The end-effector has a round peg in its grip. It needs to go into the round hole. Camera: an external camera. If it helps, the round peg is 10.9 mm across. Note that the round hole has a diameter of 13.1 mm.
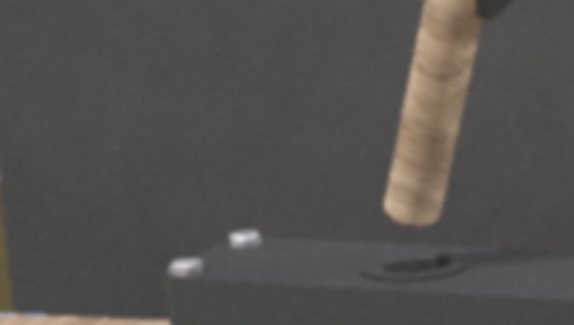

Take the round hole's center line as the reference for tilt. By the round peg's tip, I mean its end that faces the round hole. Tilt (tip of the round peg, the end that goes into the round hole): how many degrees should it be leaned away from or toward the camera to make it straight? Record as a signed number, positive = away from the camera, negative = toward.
-23°
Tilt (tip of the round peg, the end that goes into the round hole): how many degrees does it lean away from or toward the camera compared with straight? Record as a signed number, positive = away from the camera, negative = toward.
23°
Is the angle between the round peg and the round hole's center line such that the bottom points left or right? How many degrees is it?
13° left
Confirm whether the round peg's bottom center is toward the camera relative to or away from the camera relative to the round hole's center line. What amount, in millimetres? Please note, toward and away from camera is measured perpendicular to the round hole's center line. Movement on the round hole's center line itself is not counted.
Hard to tell from this view: probably between 6.0 mm toward and 4.0 mm away. A closer look or another angle would help.
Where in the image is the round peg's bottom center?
(410, 215)
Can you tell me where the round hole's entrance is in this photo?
(414, 263)
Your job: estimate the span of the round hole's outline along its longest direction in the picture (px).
67
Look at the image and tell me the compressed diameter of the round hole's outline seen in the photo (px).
16
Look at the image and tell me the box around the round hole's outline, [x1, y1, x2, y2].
[381, 255, 447, 272]
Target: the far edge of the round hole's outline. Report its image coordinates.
(414, 256)
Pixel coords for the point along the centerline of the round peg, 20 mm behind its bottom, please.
(428, 132)
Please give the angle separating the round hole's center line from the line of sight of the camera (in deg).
76
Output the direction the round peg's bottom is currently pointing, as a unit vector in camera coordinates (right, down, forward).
[-0.08, 0.80, 0.60]
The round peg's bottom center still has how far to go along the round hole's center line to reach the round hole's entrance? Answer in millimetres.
10.1 mm
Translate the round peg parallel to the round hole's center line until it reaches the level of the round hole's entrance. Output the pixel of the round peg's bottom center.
(414, 265)
